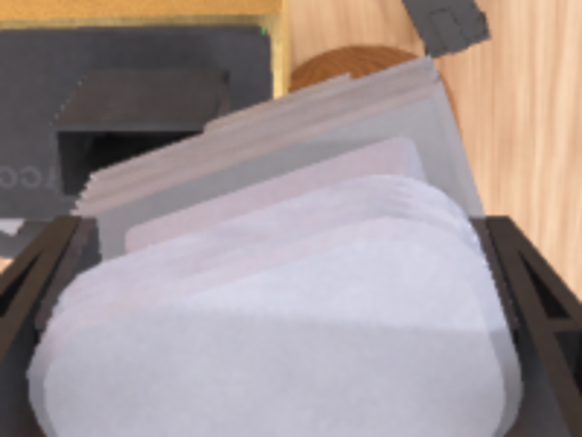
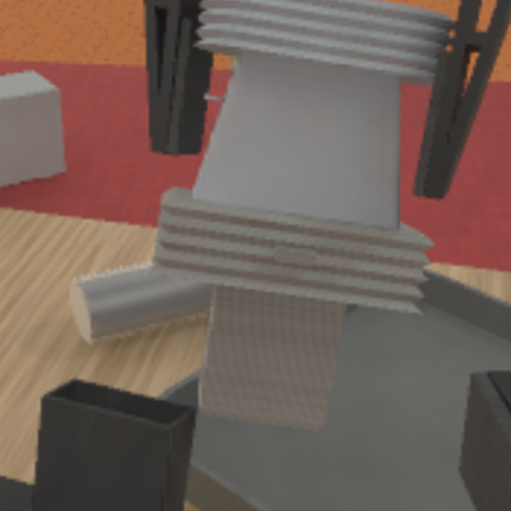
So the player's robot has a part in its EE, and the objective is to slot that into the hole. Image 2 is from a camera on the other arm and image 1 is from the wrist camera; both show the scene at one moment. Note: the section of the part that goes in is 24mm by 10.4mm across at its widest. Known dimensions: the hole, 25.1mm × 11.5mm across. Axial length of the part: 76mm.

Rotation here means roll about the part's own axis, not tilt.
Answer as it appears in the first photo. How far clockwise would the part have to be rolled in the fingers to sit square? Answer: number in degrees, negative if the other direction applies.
+20
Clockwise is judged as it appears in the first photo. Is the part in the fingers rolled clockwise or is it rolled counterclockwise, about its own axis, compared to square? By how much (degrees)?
counterclockwise, 20°
